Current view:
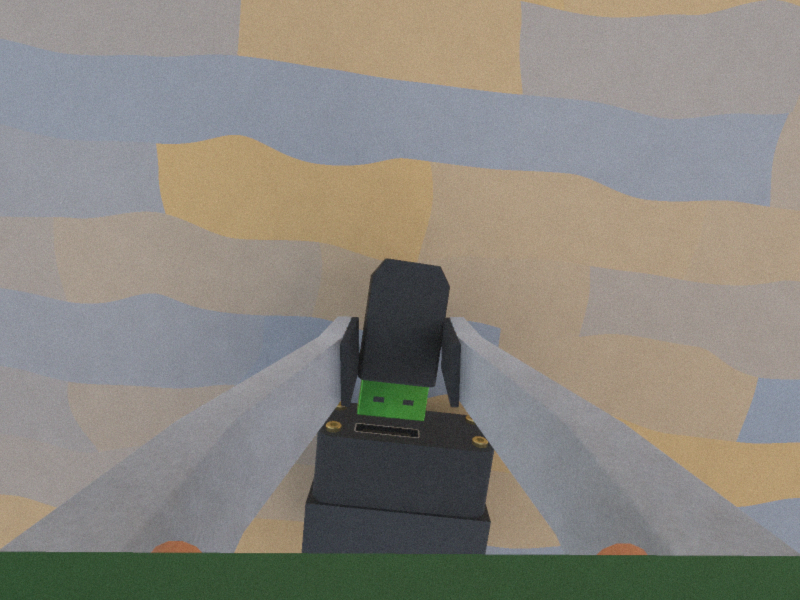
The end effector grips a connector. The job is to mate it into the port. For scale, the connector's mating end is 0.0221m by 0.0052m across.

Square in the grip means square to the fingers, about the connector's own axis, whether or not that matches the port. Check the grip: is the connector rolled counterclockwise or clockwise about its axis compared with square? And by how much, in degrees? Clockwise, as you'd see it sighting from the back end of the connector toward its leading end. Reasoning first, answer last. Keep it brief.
Across its leading end, its midline runs from x=356, y=412 to x=422, y=418
Square in the fingers, that would run from x=357, y=410 to x=423, y=420
So it's rolled about 8° counterclockwise
=> 8 deg counterclockwise

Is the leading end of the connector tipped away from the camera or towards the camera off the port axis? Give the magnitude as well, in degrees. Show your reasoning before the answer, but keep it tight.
If it were straight, the connector would be seen about 64° from end-on
It's seen about 73° from end-on
Its back end leans 73 - 64 = 9° away from the camera, so its leading end points towards the camera
=> 9 deg towards

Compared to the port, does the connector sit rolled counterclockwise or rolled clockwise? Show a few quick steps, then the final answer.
Across its leading end, its midline runs from x=356, y=412 to x=422, y=418
Matched to the port, that would run from x=357, y=411 to x=423, y=420
So it's rolled about 7° counterclockwise
=> counterclockwise

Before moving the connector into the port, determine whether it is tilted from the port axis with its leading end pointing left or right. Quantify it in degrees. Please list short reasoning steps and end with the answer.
Leading end at x=390, y=415
50 mm back along its center line: x=412, y=265
If it were straight, that would be at x=407, y=266
The difference has a component of 4.5 px right
At about 3.15 px/mm, that's 4.5 / 3.15 = 1.4 mm
Its back end leans asin(1.4 / 50) = 2° that way, so its leading end points left
=> 2 deg left

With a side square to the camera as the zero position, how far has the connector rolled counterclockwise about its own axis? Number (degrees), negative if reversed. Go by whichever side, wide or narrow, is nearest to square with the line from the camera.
9

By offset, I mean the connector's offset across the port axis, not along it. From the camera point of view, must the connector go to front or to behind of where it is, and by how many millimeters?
To behind, 12.6 mm

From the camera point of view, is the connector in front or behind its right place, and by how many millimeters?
In front, 12.6 mm
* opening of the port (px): x=387, y=430
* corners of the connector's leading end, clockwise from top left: x=356, y=409, x=421, y=416, x=424, y=421, x=357, y=414
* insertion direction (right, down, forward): [-0.11, 0.97, 0.20]
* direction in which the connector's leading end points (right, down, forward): [-0.14, 0.99, 0.04]

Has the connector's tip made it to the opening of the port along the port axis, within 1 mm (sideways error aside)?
no
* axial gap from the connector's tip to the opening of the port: 12.0 mm
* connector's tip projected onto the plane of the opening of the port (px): x=386, y=448
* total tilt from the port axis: 9 deg
